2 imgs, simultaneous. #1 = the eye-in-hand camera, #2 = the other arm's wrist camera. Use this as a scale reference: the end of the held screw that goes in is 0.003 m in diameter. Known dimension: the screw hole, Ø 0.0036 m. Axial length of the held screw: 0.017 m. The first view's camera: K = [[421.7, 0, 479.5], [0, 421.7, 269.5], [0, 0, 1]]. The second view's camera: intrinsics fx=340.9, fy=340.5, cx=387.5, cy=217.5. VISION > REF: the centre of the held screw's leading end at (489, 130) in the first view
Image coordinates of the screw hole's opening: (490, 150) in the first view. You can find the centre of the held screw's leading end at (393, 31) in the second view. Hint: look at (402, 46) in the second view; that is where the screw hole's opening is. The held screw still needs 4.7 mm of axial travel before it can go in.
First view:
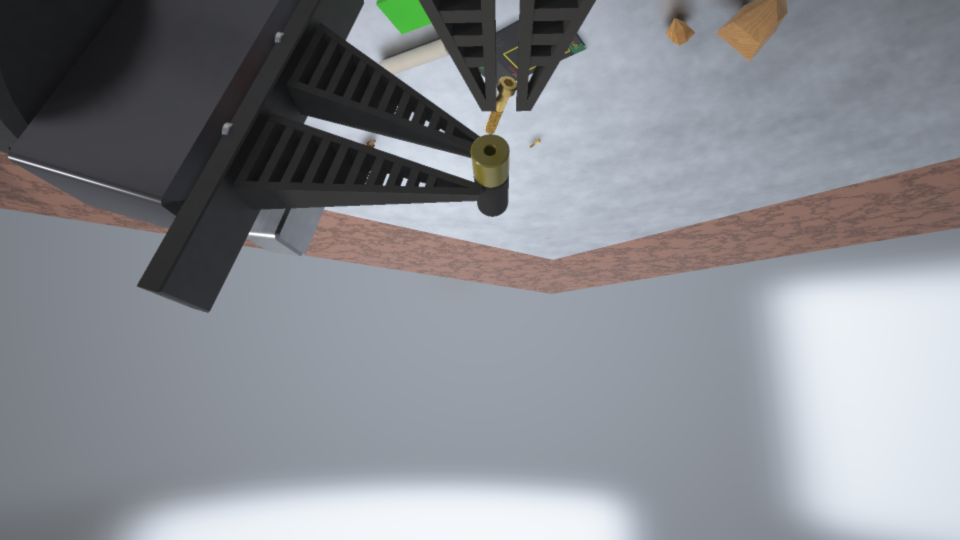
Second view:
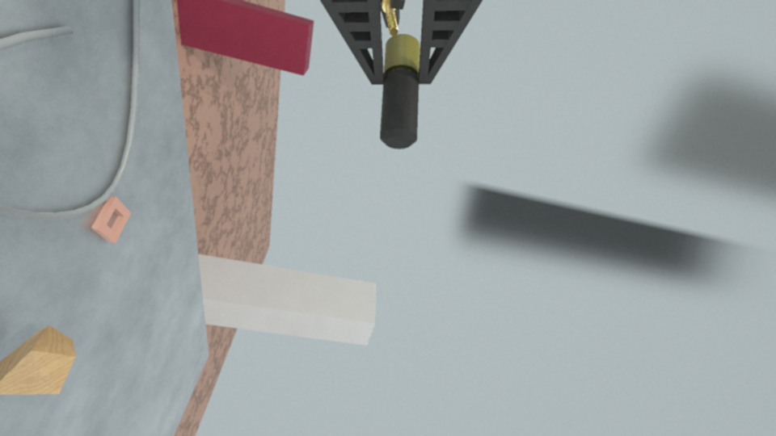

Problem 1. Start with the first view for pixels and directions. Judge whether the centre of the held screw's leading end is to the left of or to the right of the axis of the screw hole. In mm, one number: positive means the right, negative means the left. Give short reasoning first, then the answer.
Leading end at (489, 130), screw hole at (490, 150)
Gap along the axis ≈ 4.7 mm
Pushed straight in, it lands at (490, 140)
Its miss has a component of 0.6 px to the right
Scale that way ≈ 3.51 px/mm
Offset = 0.6 / 3.51 = 0.2 mm
Answer: 0.2

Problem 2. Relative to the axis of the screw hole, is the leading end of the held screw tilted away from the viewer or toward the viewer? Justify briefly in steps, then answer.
Leading end at (489, 130)
10 mm back along its center line: (500, 103)
If it were straight, that would be at (488, 105)
The difference has a component of 2.3 px away from the viewer
At about 3.27 px/mm, that's 2.3 / 3.27 = 0.7 mm
Its back end leans asin(0.7 / 10) = 4° that way, so its leading end points toward the viewer
Answer: Toward

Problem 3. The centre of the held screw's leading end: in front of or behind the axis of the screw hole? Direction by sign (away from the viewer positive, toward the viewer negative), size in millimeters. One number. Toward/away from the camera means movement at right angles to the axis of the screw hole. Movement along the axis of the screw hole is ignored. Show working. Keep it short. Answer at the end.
The first view: leading end at (489, 130), screw hole at (490, 150)
The second view: leading end at (393, 31), screw hole at (402, 46)
Let g be the gap along the axis, d the offset away from the first view's camera, and s the offset to the right in the first view
s ≈ 0.2 mm
In the first view it looks 5.3 mm out along the axis: 0.56 g + 0.83 d = 5.3
In the second view it looks -3.1 mm across the axis (right is positive): -0.96 d - 0.27 s = -3.1
Solving: g = 4.8 mm, d = 3.2 mm
Answer: 3.2

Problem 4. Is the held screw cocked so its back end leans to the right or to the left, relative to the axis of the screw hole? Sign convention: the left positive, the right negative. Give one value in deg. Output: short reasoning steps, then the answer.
Leading end at (489, 130)
10 mm back along its center line: (500, 103)
If it were straight, that would be at (488, 105)
The difference has a component of 11.8 px to the right
At about 3.95 px/mm, that's 11.8 / 3.95 = 3.0 mm
Its back end leans asin(3.0 / 10) = 17° that way, so its leading end points to the left
Answer: -17
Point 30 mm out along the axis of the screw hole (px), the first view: (486, 69)
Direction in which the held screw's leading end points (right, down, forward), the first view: [-0.25, 0.37, 0.89]
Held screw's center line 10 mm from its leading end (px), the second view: (390, 14)
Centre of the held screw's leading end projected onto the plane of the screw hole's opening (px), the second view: (393, 44)

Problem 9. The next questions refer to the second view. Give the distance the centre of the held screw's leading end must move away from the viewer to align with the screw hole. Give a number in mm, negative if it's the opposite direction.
0.7

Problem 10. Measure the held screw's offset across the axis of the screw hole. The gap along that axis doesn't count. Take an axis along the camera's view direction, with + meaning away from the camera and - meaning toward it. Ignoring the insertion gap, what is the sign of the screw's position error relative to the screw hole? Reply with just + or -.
-
